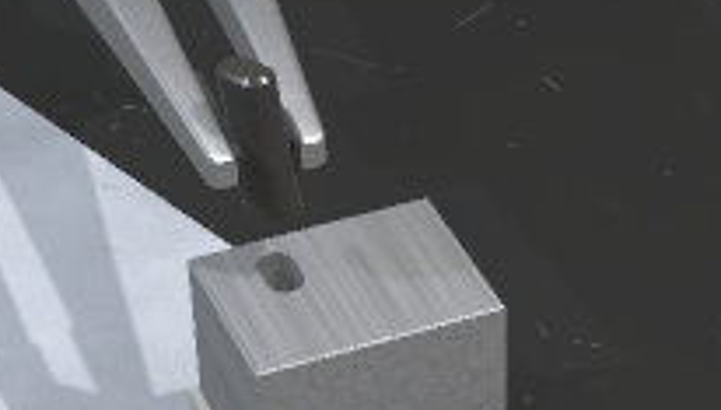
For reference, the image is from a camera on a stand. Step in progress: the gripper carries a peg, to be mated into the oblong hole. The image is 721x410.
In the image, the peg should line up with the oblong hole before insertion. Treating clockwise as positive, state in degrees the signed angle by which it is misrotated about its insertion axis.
-25°
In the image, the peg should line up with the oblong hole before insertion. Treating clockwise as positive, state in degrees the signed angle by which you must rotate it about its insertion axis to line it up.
+25°
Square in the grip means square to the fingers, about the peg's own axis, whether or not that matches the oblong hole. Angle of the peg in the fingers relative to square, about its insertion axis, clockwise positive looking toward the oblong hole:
-27°
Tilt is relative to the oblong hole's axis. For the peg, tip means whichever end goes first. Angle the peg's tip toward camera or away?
away
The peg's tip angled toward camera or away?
toward
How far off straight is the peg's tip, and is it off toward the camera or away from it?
3°, toward the camera
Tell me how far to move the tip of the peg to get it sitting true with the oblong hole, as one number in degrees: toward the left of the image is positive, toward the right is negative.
6°
